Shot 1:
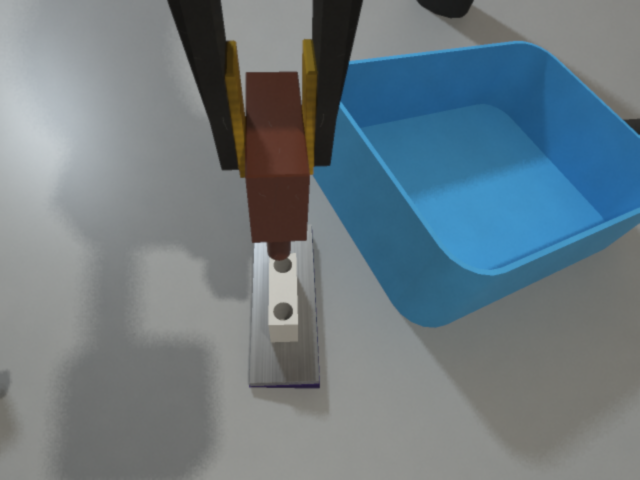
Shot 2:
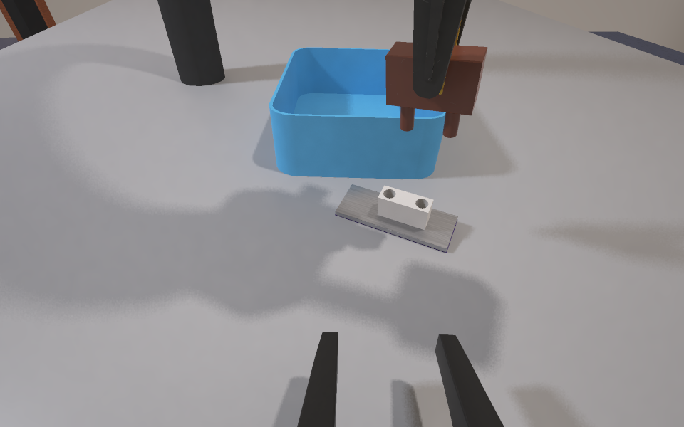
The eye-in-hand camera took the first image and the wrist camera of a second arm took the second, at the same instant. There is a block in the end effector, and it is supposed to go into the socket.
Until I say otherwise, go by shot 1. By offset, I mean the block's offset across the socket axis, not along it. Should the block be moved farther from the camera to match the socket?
Yes
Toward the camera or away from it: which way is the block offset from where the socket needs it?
Toward
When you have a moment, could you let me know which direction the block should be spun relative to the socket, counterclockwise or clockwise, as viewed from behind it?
Clockwise
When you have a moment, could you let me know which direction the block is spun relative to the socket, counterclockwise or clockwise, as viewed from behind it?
Counterclockwise
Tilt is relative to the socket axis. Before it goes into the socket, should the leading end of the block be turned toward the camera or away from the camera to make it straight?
away
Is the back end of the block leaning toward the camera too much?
No
